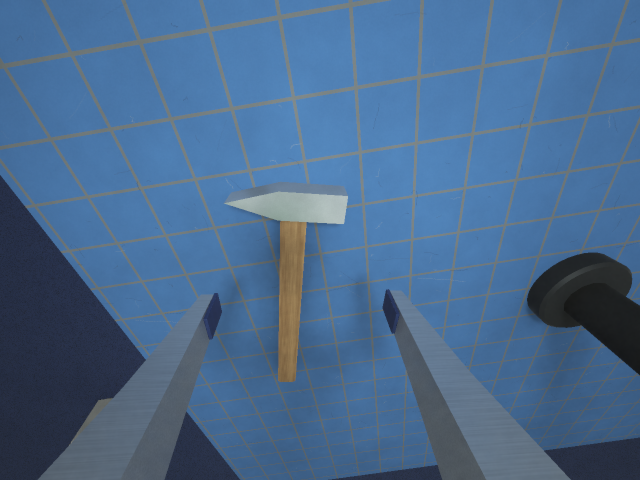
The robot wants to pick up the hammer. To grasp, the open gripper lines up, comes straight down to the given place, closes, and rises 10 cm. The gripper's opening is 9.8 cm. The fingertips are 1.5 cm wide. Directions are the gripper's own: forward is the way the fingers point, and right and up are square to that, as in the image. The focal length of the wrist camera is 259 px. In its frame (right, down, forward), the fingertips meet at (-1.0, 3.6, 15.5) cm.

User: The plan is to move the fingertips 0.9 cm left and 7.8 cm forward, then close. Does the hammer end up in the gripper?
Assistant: Yes

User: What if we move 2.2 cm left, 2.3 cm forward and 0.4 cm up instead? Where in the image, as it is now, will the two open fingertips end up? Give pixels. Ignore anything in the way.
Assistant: (194, 273) and (343, 270)

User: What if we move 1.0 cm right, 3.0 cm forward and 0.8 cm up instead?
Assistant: (246, 262) and (388, 260)
